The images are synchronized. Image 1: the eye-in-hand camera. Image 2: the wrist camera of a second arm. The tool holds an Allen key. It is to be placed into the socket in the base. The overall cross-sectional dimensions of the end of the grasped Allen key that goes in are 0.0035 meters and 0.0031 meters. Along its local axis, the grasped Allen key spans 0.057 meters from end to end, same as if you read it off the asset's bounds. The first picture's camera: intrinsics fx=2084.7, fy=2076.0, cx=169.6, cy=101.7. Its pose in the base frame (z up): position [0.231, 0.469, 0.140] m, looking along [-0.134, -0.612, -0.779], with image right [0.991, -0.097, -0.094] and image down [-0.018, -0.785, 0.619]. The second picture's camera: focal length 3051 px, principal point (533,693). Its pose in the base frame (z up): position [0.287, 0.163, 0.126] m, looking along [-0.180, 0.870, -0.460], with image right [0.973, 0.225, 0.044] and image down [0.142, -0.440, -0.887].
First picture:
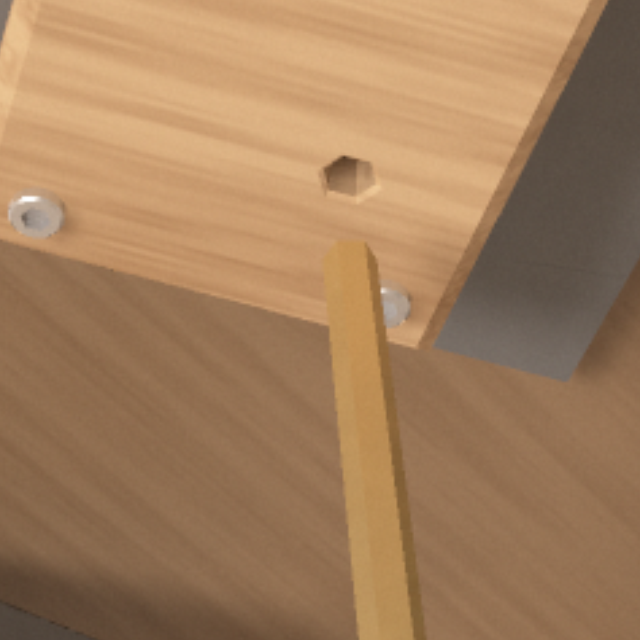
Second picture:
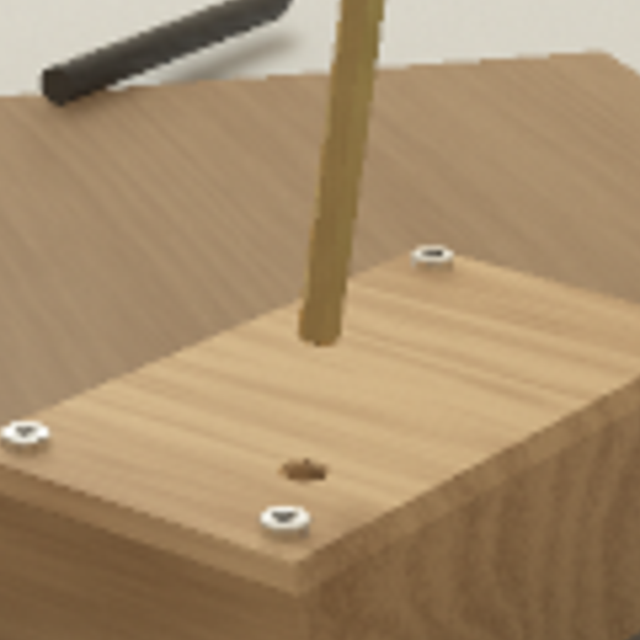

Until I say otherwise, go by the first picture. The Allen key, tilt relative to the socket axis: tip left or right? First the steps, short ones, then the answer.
Tip at (349,257)
30 mm back along its center line: (389,610)
If it were straight, that would be at (334,634)
The difference has a component of 54.0 px right
At about 18.84 px/mm, that's 54.0 / 18.84 = 2.9 mm
Its tail end leans asin(2.9 / 30) = 6° that way, so its tip points left
Final answer: left

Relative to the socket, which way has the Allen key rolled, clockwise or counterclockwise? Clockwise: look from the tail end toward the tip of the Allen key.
counterclockwise

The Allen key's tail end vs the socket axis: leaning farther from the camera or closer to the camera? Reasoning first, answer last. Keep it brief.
Tip at (349,257)
30 mm back along its center line: (389,610)
If it were straight, that would be at (334,634)
The difference has a component of 23.6 px closer to the camera
At about 11.75 px/mm, that's 23.6 / 11.75 = 2.0 mm
Its tail end leans asin(2.0 / 30) = 4° that way, so its tip points farther from the camera
Final answer: closer
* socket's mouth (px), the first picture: (349,180)
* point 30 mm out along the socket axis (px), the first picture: (335,513)
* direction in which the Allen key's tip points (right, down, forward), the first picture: [0.00, -0.57, 0.82]
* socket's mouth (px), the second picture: (304,471)
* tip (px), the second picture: (317,340)
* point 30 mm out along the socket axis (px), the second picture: (308,99)
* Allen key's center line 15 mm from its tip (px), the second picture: (342,153)
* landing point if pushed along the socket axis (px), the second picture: (316,461)
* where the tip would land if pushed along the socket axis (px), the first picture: (353,156)
